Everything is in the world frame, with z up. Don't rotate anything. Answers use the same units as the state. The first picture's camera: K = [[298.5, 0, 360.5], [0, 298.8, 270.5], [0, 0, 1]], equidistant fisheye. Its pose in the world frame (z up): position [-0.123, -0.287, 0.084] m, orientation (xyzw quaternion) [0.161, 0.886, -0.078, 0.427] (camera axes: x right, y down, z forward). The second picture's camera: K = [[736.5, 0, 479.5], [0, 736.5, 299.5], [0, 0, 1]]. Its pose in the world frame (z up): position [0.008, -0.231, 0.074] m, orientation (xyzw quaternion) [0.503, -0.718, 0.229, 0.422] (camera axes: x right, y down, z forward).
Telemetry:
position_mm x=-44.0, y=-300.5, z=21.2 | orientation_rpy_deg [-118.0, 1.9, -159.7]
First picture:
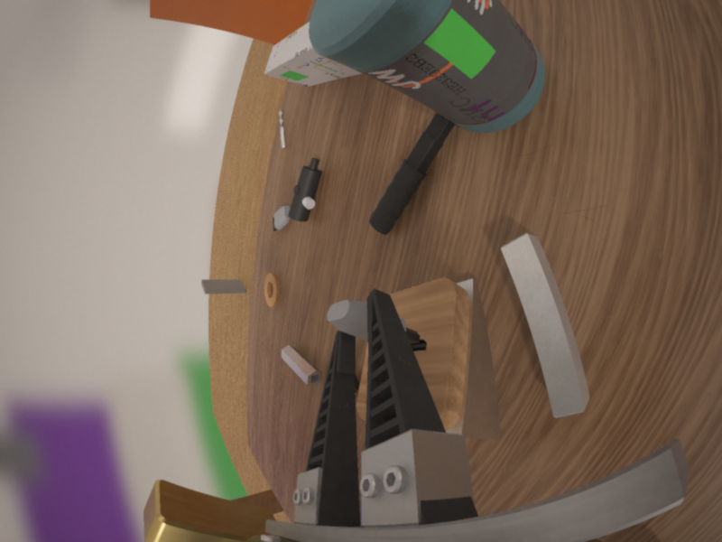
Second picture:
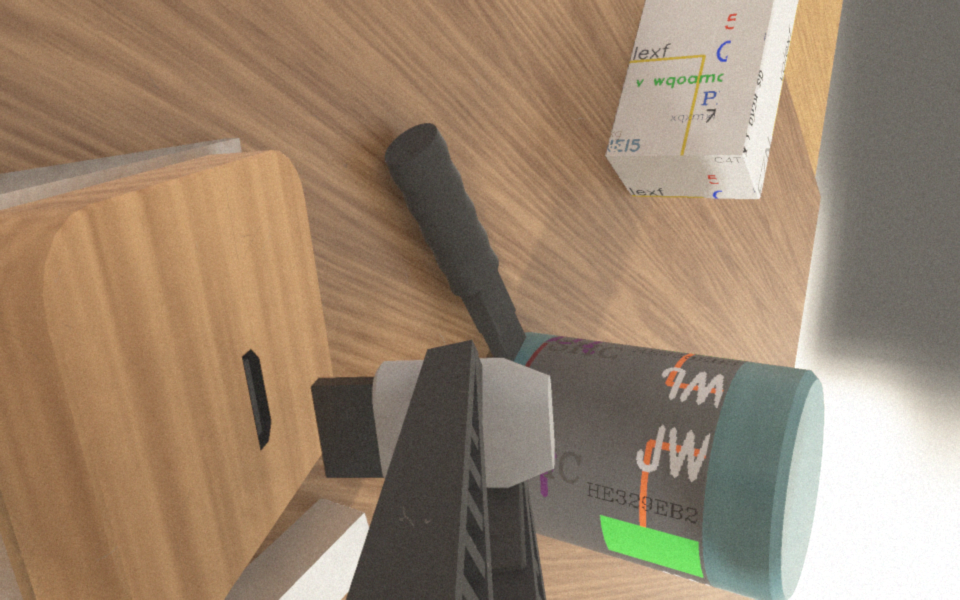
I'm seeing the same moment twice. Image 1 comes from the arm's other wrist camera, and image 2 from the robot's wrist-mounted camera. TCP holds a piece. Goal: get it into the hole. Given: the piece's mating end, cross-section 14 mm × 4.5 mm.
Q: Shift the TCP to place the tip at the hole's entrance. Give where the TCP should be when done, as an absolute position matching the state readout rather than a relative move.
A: x=-39.2, y=-297.2, z=13.4
